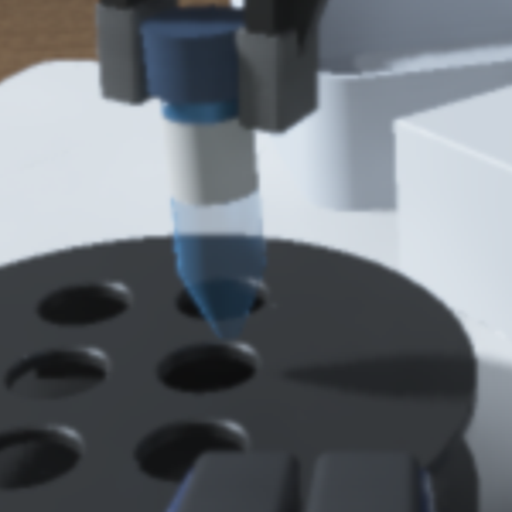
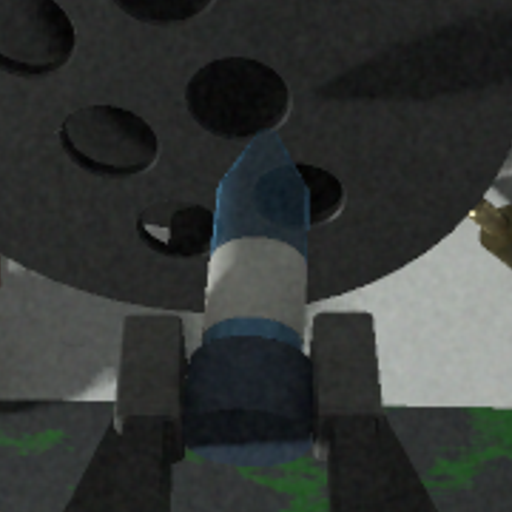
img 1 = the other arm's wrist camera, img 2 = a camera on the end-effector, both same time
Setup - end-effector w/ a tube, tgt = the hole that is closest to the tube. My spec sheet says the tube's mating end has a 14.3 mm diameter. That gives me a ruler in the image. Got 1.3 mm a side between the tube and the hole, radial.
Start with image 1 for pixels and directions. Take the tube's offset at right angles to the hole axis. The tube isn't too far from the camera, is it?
No, it isn't.
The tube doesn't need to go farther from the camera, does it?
Yes, it does.
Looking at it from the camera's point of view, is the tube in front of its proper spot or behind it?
front
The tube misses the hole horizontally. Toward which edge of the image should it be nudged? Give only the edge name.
left
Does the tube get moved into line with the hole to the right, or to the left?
left
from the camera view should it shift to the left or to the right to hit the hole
to the left
